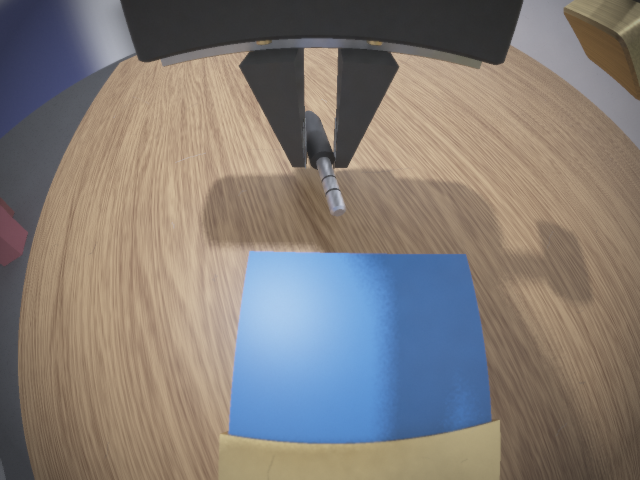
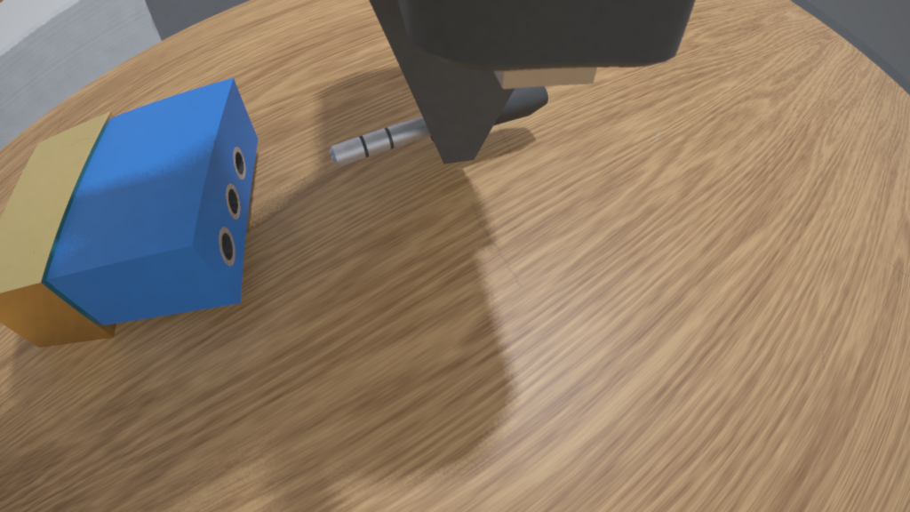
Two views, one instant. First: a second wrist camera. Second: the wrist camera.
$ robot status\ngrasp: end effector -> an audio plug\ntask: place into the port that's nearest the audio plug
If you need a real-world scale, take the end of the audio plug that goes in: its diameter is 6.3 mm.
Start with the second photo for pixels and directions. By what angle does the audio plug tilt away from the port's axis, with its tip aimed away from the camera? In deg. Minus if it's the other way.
-9

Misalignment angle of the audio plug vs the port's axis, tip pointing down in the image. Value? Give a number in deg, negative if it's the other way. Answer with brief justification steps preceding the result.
Tip at (332, 157)
50 mm back along its center line: (491, 107)
If it were straight, that would be at (505, 132)
The difference has a component of 26.5 px up in the image
At about 3.31 px/mm, that's 26.5 / 3.31 = 8.0 mm
Its rear end leans asin(8.0 / 50) = 9° that way, so its tip points down in the image
=> +9

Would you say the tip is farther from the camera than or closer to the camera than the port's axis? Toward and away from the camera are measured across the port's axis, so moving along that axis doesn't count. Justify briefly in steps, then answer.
The second photo: tip at (332, 157), port at (239, 163)
The first photo: tip at (338, 212), port at (329, 277)
Let g be the gap along the axis, d the offset away from the second photo's camera, and s the offset downward in the second photo
s ≈ 3.9 mm
In the second photo it looks 25.7 mm out along the axis: 0.94 g + 0.34 d - 0.01 s = 25.7
In the first photo it looks 3.6 mm across the axis (right is positive): -0.77 d + 0.64 s = 3.6
Solving: g = 27.9 mm, d = -1.4 mm
=> Closer
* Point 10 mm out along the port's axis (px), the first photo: (329, 250)
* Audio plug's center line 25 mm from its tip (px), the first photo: (325, 168)
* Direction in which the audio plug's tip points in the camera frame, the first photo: [0.20, 0.84, -0.51]
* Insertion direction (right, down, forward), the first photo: [-0.02, 0.84, -0.54]
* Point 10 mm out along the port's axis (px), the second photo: (270, 156)
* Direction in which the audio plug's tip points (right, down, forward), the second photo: [-0.91, 0.36, -0.20]
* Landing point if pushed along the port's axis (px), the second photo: (240, 176)
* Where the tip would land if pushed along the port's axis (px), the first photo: (340, 280)

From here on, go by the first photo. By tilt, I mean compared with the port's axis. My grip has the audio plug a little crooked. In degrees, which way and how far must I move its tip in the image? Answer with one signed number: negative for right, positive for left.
13°

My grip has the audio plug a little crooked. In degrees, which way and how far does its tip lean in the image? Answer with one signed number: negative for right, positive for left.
-13°

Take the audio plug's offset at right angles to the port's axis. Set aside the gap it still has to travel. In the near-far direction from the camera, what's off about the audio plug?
It's too far from the camera.

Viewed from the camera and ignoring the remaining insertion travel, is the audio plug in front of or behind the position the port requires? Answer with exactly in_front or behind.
behind
